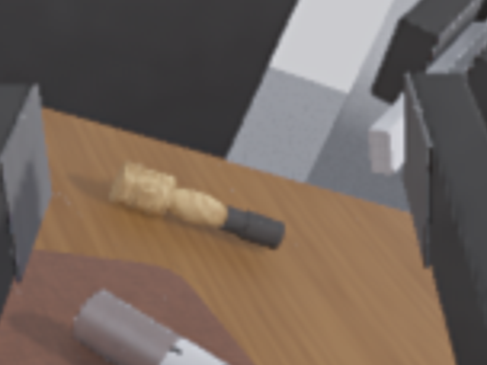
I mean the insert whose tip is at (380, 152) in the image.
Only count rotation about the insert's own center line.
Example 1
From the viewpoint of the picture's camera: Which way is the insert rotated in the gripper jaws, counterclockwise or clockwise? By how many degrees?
26° counterclockwise
